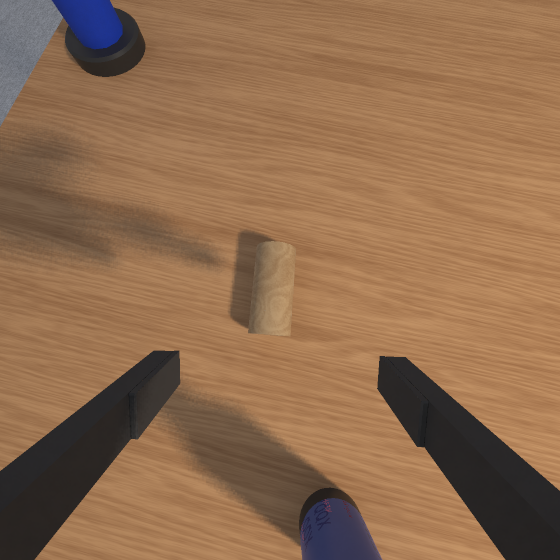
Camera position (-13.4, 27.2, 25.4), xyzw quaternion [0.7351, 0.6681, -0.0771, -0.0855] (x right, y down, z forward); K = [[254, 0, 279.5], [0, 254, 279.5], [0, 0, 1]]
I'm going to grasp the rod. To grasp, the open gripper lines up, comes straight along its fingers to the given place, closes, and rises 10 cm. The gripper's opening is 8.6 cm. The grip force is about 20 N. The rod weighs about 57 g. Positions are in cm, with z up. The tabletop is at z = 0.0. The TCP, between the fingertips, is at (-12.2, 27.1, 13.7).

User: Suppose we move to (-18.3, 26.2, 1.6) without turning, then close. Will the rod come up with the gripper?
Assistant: Yes
